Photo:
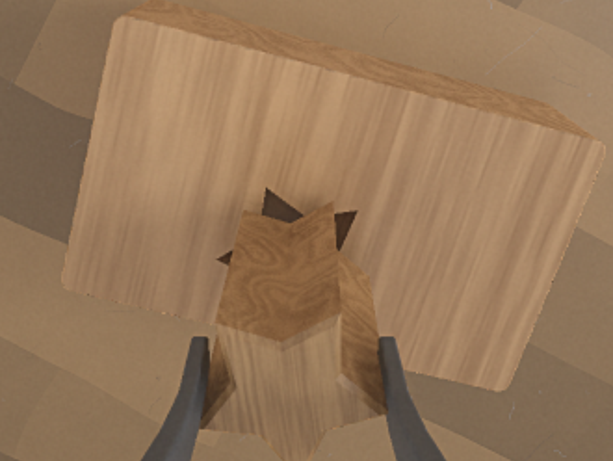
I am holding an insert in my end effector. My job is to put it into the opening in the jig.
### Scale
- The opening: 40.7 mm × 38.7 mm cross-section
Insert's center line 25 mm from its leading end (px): (292, 312)
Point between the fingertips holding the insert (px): (293, 351)
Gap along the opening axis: 0.8 mm
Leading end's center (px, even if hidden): (295, 259)

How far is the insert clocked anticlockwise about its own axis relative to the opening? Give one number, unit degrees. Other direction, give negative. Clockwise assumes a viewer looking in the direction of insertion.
22

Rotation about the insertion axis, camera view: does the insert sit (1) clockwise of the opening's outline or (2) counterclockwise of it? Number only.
2

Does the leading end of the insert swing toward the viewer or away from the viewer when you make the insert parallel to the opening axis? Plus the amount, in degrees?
1° toward
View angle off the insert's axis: 28°
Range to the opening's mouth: 18.1 cm
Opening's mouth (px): (295, 256)

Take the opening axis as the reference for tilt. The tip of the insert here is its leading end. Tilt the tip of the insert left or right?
Left

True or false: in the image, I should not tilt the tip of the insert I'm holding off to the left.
False
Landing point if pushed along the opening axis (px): (295, 258)

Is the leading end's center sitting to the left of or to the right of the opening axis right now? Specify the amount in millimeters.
0.1 mm right
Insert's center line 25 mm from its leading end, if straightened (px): (295, 314)
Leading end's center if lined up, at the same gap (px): (295, 257)
